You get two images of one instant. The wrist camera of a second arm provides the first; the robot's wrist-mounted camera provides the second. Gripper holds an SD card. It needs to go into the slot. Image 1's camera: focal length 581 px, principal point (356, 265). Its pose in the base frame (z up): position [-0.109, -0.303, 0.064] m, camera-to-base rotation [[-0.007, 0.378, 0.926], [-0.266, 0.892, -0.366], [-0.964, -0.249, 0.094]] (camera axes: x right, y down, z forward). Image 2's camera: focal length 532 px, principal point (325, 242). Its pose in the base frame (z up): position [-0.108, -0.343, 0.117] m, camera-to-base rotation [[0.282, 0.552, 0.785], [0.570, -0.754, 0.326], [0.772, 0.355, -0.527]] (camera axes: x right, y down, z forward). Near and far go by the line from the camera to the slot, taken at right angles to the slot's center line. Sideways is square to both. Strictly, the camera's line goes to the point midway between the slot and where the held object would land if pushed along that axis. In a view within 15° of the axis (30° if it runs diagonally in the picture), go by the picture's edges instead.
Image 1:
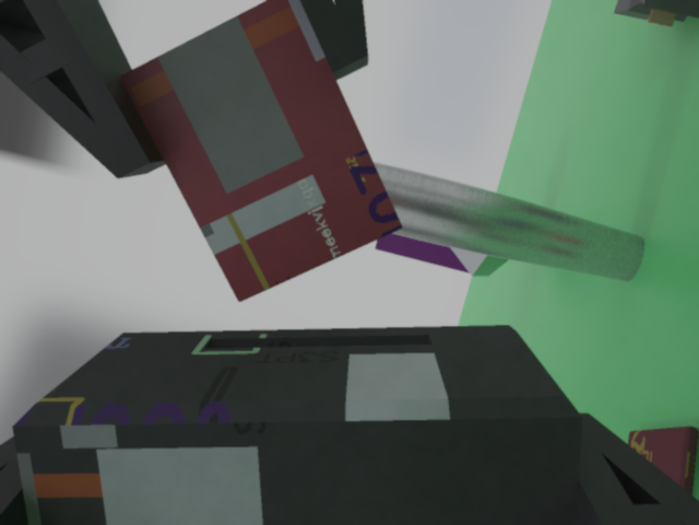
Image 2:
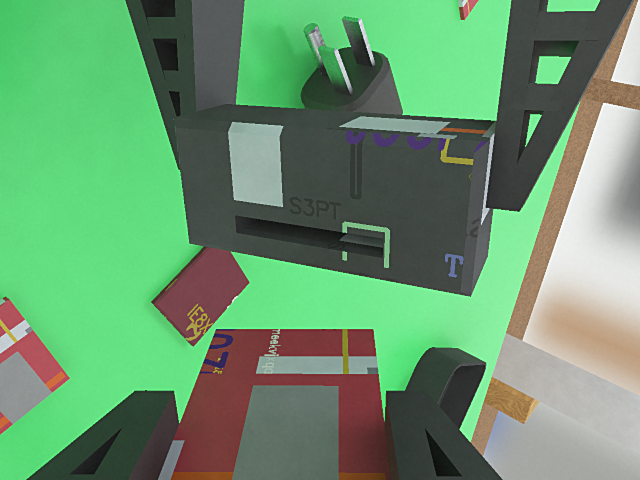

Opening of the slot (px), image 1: (318, 341)
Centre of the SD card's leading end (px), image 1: (320, 264)
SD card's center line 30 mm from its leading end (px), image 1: (214, 48)
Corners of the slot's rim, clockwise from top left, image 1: (211, 339), (429, 334), (432, 344), (203, 348)
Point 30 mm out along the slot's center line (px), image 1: (306, 58)
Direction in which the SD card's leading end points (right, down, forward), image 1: [0.42, 0.89, 0.19]
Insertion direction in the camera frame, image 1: [0.03, 0.98, 0.22]
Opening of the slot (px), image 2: (304, 235)
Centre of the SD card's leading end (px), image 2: (294, 334)
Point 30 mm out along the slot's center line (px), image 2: (176, 336)
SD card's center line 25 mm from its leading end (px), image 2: (278, 460)
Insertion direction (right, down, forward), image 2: [0.42, -0.36, 0.83]
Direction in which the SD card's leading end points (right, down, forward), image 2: [0.02, -0.40, 0.92]
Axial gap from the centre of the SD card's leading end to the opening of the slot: 5.7 mm
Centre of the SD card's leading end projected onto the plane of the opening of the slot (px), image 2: (311, 316)
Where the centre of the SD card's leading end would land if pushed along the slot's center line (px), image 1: (322, 305)
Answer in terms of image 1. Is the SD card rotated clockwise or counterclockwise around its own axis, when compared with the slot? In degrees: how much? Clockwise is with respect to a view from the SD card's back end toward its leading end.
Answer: 0.0°
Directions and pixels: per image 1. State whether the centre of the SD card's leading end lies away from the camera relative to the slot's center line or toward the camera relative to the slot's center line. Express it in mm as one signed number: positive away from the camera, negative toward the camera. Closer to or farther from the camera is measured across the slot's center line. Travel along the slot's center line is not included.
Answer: 14.1
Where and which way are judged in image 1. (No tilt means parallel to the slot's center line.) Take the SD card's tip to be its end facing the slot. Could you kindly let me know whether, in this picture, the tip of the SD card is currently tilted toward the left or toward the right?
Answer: The tip is tilted toward the right.
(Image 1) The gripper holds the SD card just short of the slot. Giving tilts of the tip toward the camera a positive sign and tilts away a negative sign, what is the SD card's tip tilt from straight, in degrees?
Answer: +2.3°
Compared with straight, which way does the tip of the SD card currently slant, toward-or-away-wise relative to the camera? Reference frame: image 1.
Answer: Toward the camera
